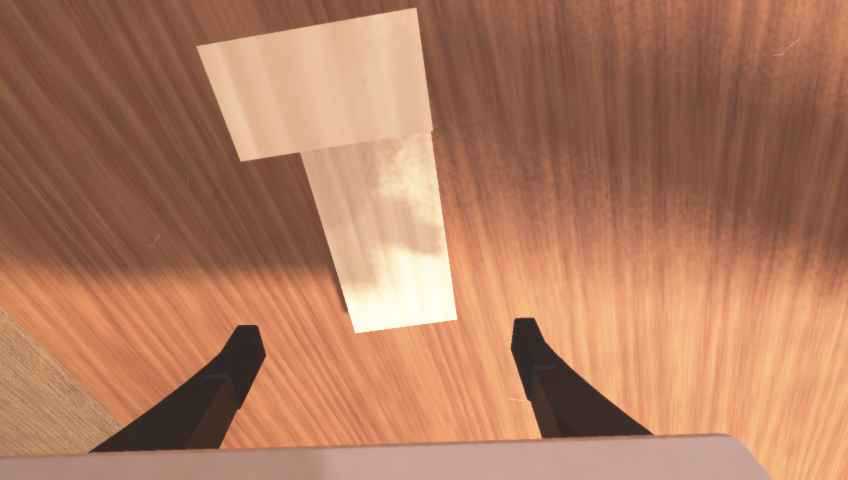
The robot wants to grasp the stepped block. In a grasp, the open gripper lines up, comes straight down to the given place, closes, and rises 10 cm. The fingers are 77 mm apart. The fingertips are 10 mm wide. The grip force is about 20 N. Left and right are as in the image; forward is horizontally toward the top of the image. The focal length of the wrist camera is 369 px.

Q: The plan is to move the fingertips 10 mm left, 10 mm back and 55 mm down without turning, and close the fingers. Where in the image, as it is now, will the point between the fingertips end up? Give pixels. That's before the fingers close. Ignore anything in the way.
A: (374, 270)

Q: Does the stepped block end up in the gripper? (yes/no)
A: yes
